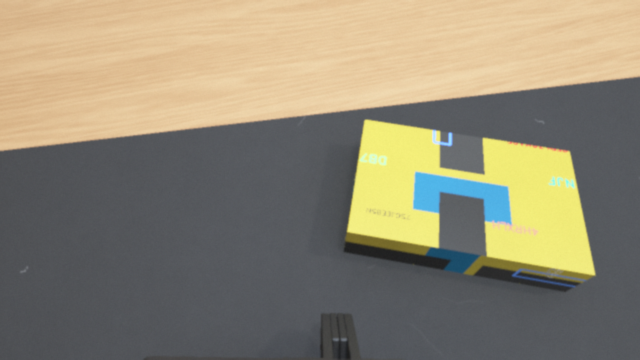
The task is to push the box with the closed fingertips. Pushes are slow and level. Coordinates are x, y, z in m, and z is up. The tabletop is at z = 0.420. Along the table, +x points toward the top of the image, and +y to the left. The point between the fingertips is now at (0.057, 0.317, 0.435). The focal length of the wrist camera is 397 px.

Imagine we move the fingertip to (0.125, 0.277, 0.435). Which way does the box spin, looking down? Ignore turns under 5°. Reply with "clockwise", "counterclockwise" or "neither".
clockwise

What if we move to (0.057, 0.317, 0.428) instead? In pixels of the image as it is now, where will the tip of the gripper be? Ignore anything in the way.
(334, 336)

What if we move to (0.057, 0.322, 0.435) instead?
(322, 330)
